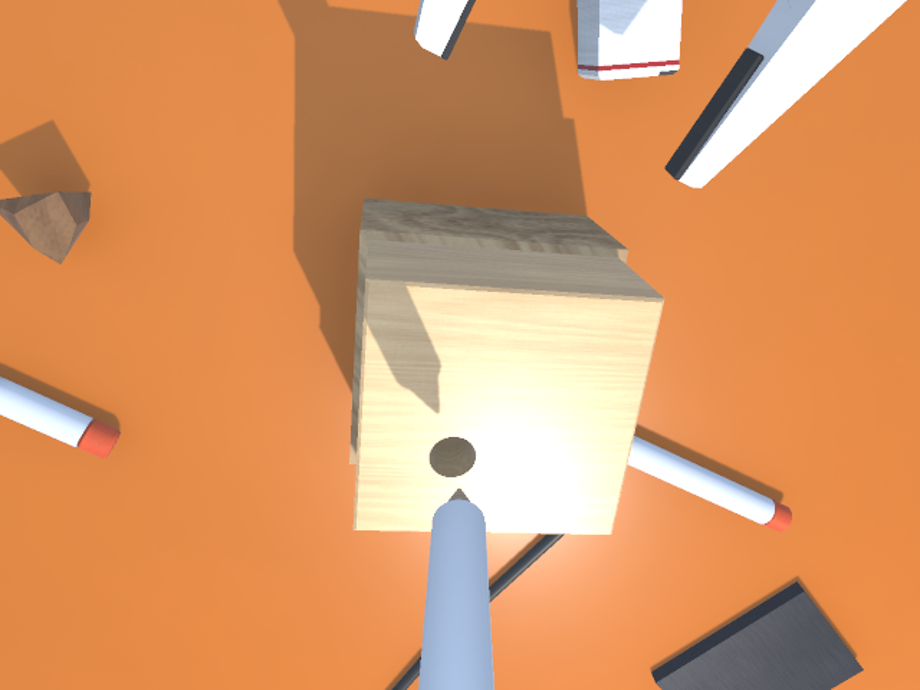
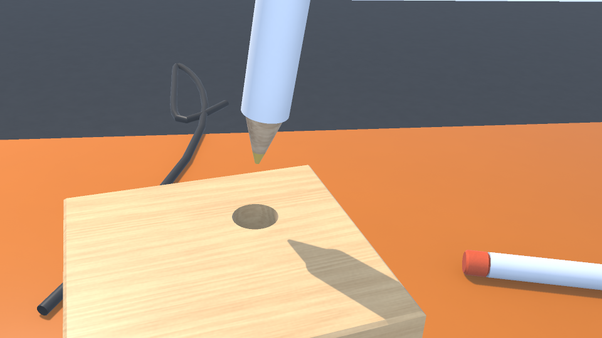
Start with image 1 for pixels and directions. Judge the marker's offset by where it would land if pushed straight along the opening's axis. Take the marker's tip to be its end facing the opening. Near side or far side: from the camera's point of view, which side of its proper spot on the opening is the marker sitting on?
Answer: Near side

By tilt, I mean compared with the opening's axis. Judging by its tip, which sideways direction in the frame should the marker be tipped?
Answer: Left

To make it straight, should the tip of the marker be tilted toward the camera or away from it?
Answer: The tip should be tilted 6° toward the camera.

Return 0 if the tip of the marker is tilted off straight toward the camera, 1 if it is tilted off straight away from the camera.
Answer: 1

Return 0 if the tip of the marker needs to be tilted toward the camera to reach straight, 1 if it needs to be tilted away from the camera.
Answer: 0
